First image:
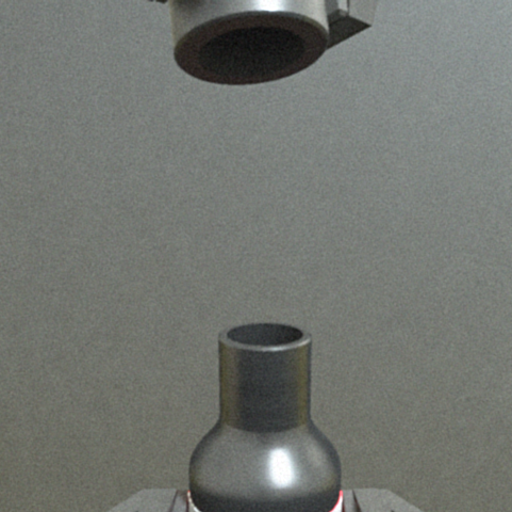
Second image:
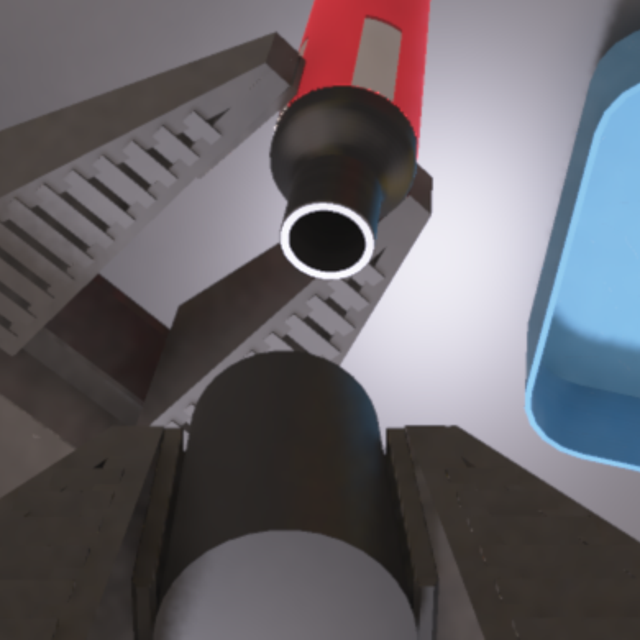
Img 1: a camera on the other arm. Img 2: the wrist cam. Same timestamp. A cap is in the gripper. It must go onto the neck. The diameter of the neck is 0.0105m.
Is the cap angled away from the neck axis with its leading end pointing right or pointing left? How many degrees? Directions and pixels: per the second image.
5.8° left
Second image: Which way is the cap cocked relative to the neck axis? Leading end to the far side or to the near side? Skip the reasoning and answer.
far side
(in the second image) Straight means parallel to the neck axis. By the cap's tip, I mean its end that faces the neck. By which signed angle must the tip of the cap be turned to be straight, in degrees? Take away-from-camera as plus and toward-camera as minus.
-19.1°
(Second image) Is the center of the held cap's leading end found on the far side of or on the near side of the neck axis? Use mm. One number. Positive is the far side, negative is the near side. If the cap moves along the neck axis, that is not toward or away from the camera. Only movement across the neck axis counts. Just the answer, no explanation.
-2
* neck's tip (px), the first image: [265, 334]
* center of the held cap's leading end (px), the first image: [252, 53]
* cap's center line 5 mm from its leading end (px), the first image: [246, 6]
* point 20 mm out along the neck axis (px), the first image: [265, 148]
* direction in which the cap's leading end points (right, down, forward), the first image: [0.11, 0.99, -0.07]
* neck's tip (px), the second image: [326, 241]
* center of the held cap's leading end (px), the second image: [284, 436]
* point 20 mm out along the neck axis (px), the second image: [301, 372]
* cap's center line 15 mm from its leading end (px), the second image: [284, 547]
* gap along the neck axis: 29 mm
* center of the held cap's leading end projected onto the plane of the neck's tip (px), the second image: [325, 228]
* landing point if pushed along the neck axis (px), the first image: [253, 331]
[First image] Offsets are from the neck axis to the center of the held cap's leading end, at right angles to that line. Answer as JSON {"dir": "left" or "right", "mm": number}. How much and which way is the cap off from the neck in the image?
{"dir": "left", "mm": 1}
